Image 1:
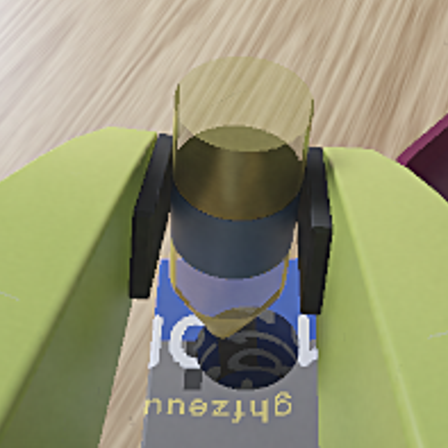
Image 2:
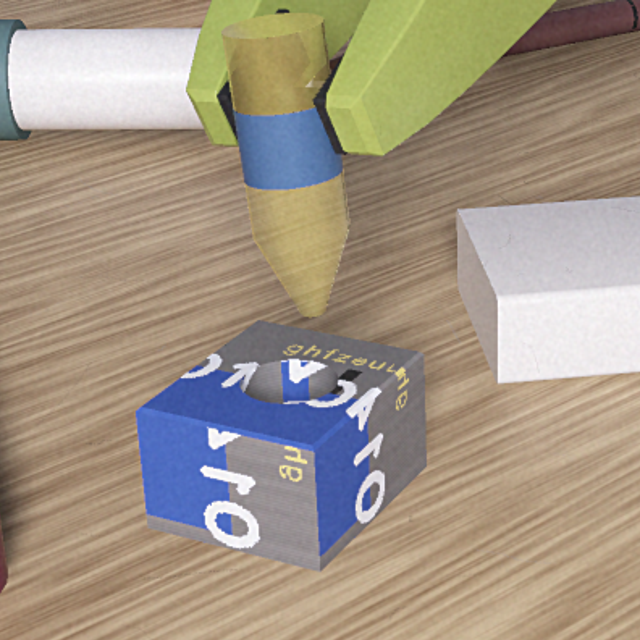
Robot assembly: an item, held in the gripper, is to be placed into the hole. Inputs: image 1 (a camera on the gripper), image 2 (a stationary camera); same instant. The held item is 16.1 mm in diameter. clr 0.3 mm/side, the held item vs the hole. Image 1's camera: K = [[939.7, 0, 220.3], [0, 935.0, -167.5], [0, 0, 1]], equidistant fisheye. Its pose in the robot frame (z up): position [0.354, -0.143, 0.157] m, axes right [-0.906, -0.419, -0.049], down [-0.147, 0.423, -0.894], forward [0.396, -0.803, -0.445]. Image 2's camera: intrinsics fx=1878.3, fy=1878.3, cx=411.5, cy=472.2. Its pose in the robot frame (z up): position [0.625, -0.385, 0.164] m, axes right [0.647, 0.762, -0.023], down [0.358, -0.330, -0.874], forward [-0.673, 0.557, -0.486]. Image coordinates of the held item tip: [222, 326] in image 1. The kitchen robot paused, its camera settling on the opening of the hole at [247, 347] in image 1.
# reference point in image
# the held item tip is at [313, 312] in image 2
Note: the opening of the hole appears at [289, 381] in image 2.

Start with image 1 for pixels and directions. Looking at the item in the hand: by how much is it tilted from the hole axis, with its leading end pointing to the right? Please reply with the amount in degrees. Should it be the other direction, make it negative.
-6
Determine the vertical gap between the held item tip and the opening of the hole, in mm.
11.8 mm
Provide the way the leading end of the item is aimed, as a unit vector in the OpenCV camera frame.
[-0.05, 0.89, 0.45]
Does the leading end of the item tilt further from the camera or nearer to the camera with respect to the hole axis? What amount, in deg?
further, 1°
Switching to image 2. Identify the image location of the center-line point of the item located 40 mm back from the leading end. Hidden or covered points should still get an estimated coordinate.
[279, 77]
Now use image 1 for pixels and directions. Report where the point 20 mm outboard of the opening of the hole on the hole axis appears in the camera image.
[243, 277]
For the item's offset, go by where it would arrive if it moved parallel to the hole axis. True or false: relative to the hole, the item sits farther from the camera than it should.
False
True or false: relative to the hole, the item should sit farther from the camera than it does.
True
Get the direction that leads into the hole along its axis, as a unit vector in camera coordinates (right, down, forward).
[0.05, 0.89, 0.45]
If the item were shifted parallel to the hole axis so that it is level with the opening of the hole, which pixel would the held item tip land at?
[226, 365]
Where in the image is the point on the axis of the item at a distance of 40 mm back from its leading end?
[239, 150]
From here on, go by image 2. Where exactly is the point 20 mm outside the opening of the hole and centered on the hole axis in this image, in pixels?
[282, 272]
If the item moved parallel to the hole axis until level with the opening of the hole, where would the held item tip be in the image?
[316, 376]
